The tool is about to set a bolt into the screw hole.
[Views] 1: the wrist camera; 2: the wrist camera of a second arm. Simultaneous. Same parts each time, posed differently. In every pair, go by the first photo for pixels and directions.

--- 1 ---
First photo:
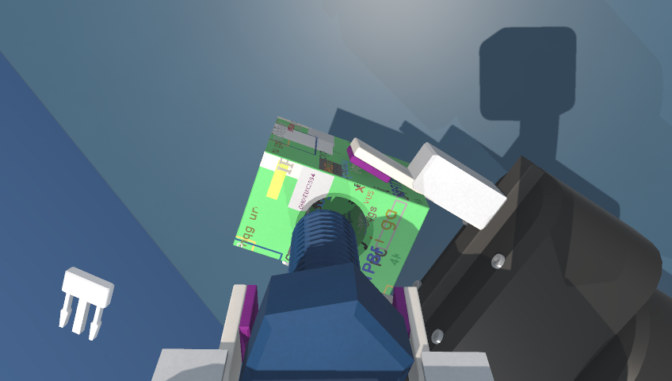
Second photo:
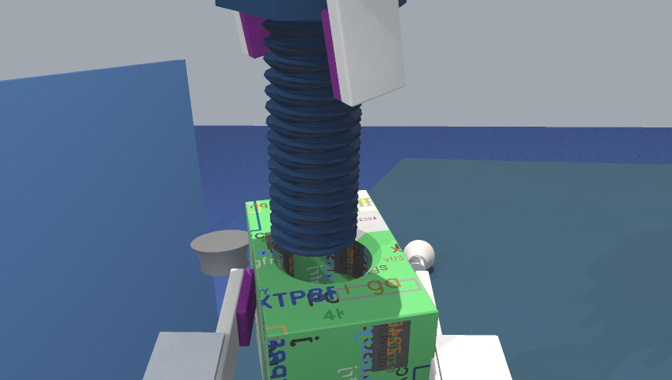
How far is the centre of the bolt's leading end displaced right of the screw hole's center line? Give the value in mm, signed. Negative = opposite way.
-3.3
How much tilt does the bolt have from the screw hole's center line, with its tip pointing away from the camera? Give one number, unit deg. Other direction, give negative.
0.8
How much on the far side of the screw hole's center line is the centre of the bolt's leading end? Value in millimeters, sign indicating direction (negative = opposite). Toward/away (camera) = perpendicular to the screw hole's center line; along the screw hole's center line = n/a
1.4

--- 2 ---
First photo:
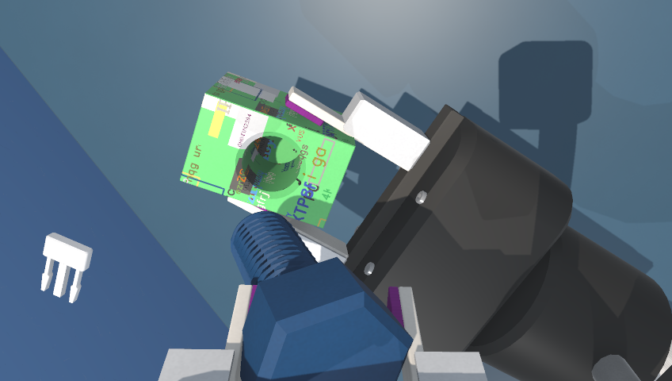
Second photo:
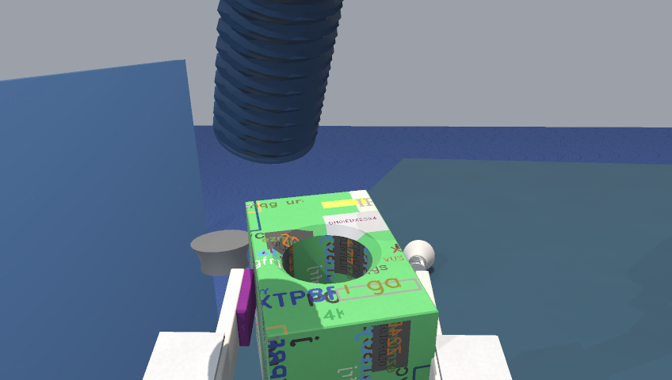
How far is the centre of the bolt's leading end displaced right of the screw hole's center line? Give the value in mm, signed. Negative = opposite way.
3.9
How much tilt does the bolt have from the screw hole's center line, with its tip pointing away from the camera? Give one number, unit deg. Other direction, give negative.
6.3
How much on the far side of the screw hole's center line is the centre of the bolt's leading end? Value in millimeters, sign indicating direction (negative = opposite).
12.8

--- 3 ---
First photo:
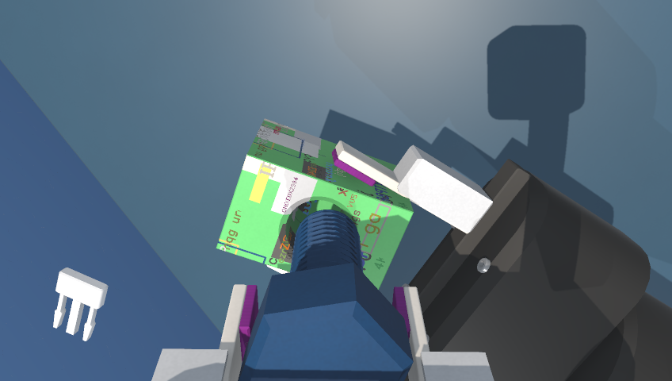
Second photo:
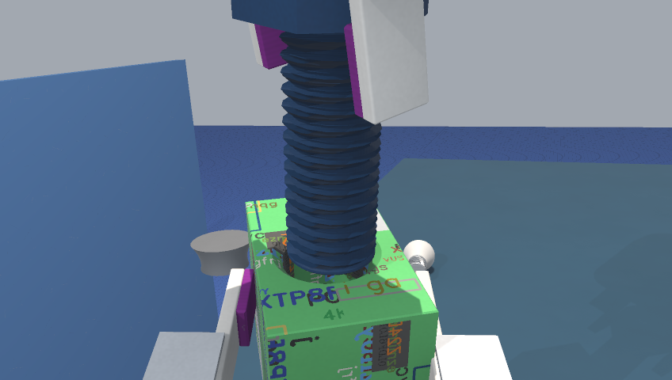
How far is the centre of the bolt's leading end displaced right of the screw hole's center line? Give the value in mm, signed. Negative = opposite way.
3.0
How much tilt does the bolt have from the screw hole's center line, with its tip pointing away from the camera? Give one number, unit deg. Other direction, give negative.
0.9
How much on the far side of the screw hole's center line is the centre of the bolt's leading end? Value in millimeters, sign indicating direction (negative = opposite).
0.6

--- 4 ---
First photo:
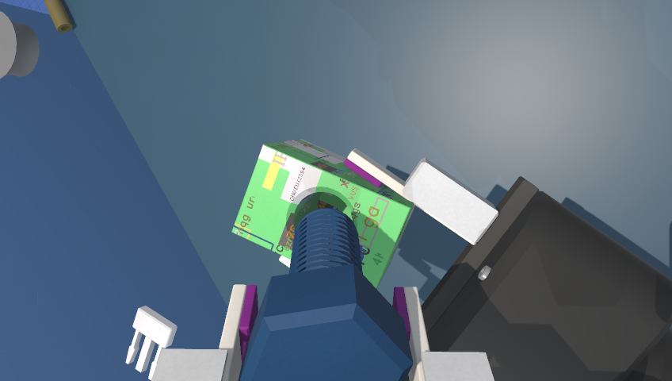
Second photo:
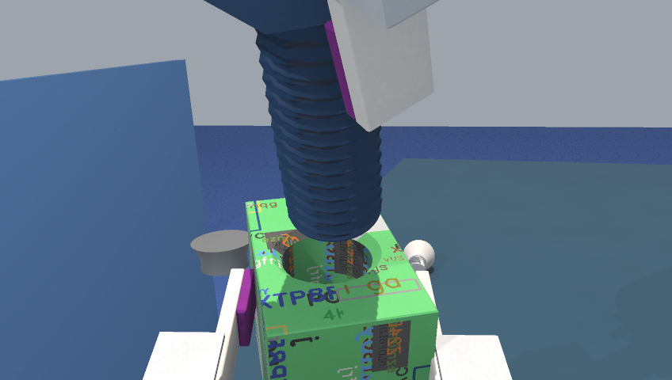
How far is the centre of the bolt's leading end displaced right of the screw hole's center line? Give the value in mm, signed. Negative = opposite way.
5.2
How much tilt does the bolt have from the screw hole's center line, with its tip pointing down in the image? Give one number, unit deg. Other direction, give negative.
-13.1
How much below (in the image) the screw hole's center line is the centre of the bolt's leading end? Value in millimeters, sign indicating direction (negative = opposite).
1.3
